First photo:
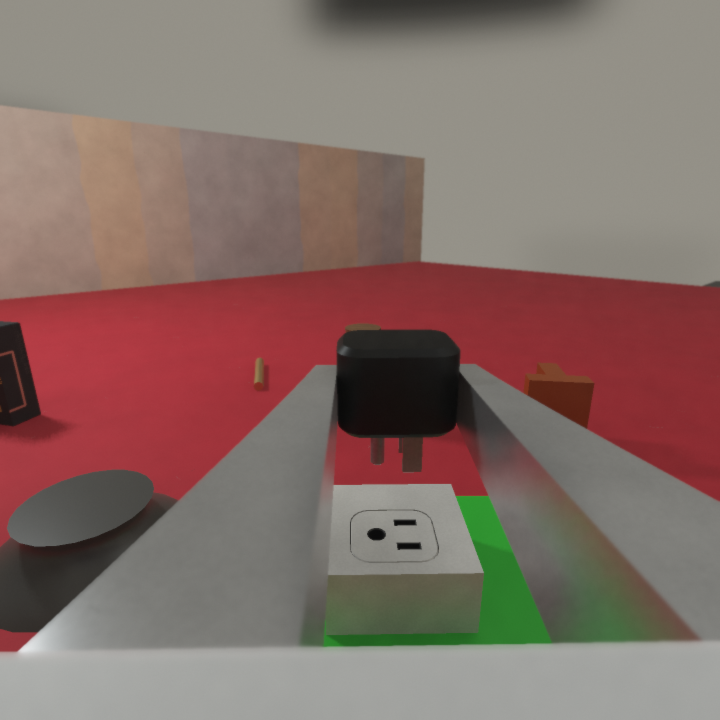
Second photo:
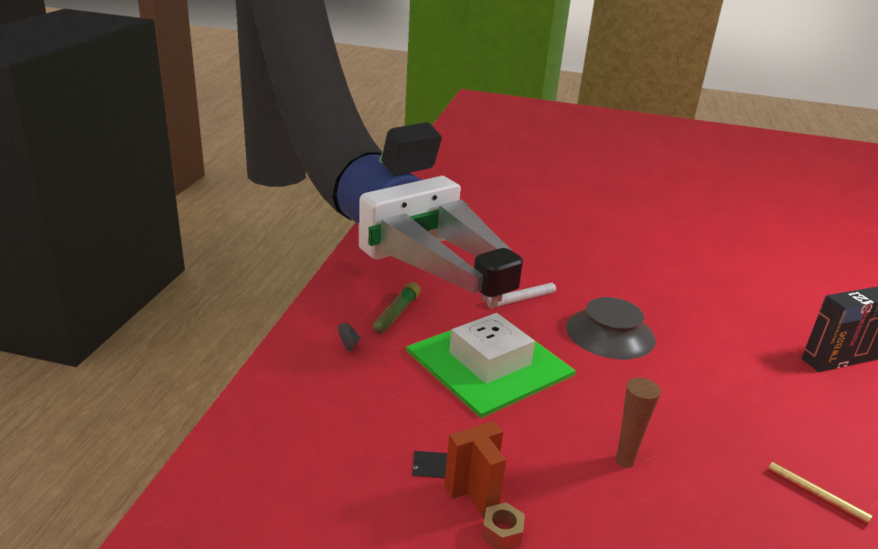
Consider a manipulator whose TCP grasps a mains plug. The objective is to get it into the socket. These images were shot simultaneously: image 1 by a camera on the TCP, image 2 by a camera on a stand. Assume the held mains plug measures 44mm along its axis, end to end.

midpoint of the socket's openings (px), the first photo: [392, 533]
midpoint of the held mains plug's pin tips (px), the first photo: [394, 461]
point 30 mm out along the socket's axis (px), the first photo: [394, 460]
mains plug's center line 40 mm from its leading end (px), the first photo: [396, 349]
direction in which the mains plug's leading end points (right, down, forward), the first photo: [0.01, 0.95, 0.30]
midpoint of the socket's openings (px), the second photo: [490, 330]
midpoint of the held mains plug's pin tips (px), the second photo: [493, 302]
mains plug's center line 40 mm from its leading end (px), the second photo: [498, 261]
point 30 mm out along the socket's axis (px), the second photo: [493, 301]
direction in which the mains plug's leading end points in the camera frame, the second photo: [-0.07, 0.86, 0.50]
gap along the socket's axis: 29.2 mm
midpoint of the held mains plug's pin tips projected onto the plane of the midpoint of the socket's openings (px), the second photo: [490, 331]
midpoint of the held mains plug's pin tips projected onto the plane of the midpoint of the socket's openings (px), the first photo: [392, 533]
